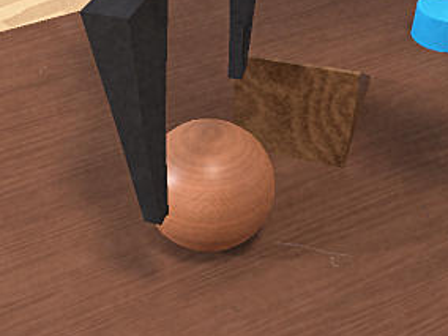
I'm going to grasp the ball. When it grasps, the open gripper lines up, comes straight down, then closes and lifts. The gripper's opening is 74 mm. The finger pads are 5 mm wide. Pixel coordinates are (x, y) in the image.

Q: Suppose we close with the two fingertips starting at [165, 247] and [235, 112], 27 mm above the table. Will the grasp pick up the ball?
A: Yes
